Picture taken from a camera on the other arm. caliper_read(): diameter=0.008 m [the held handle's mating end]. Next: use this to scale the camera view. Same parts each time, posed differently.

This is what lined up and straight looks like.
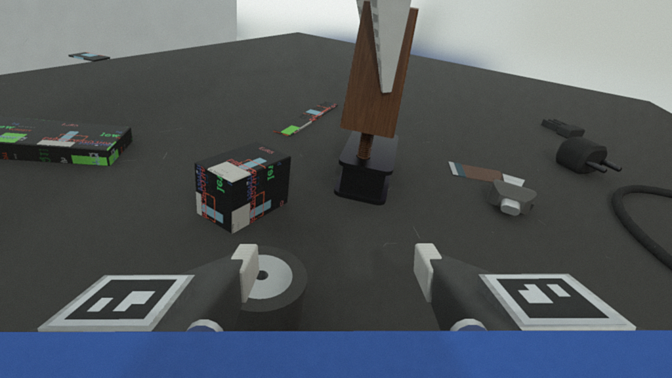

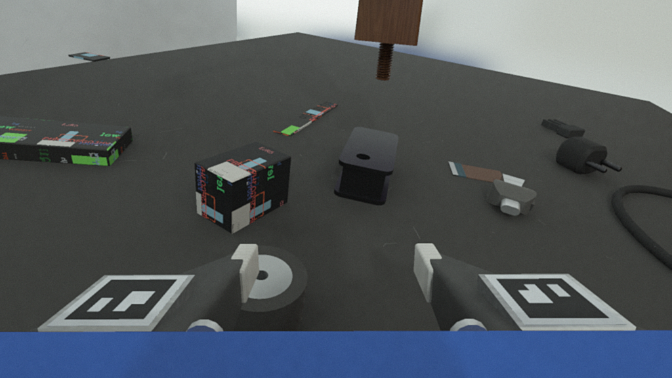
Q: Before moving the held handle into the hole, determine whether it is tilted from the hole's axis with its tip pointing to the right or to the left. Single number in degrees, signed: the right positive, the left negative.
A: +4.3
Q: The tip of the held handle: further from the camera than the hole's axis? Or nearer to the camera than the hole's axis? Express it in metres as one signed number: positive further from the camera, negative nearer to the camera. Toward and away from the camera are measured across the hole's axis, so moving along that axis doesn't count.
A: -0.003
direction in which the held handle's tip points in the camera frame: [-0.06, 0.86, 0.51]
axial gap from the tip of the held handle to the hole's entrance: 0.047 m

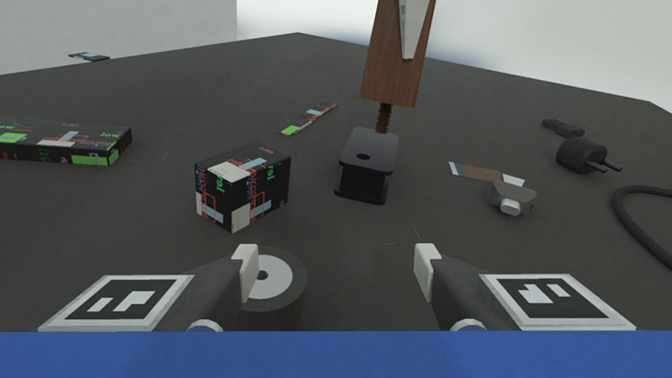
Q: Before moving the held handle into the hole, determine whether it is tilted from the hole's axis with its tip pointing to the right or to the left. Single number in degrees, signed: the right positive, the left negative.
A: +0.5
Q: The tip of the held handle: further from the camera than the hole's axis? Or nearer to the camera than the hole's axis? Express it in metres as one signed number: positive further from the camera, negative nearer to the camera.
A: +0.002
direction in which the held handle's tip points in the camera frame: [-0.14, 0.89, 0.44]
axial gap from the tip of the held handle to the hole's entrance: 0.017 m

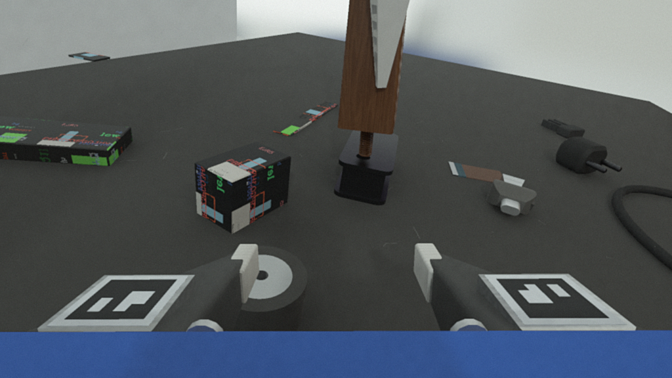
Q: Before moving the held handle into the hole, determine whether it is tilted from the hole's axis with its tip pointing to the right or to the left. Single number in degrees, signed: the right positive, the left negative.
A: +5.0
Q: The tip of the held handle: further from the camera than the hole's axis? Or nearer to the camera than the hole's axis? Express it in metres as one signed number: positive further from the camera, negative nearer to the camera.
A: -0.001
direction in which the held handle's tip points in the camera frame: [-0.05, 0.86, 0.52]
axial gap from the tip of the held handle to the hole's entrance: 0.003 m

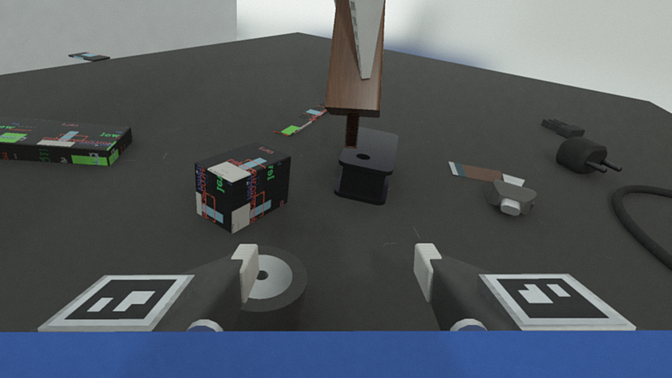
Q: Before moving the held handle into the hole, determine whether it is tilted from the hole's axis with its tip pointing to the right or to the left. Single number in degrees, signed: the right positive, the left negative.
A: +5.7
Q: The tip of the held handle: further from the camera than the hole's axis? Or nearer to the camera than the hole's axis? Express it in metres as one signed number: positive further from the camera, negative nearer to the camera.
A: -0.008
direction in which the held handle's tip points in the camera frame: [-0.08, 0.99, 0.06]
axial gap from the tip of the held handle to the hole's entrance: 0.007 m

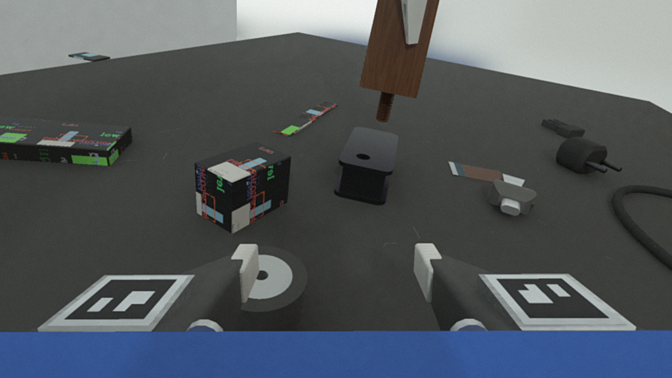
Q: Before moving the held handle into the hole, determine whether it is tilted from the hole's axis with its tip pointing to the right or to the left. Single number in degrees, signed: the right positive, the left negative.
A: -0.8
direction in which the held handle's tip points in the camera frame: [-0.14, 0.83, 0.53]
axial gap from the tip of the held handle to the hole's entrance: 0.024 m

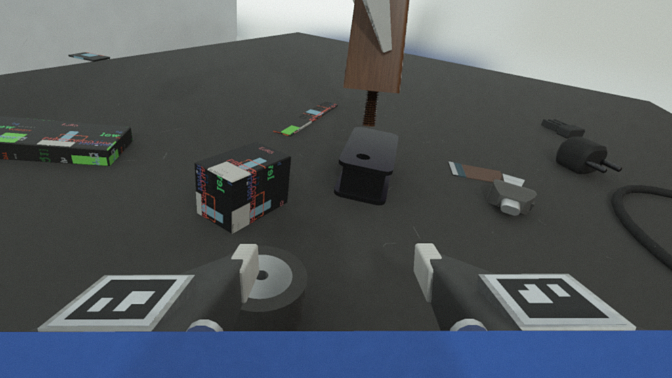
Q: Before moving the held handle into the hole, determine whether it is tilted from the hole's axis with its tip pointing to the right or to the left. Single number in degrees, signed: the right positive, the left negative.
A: +4.2
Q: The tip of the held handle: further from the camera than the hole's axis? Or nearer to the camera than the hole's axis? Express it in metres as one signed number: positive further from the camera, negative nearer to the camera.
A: +0.002
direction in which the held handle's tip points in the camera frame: [-0.09, 0.95, 0.30]
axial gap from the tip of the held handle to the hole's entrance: 0.019 m

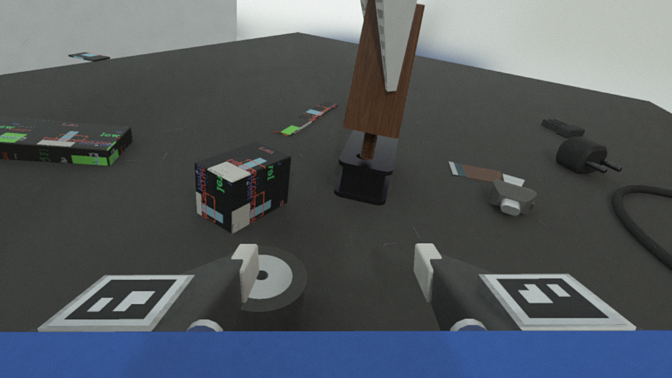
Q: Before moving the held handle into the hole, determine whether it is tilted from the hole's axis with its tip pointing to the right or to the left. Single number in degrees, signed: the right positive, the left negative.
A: 0.0
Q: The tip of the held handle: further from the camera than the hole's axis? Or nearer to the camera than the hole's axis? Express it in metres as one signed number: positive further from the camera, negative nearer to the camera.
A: -0.005
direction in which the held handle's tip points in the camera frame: [-0.14, 0.86, 0.49]
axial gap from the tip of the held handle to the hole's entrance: 0.002 m
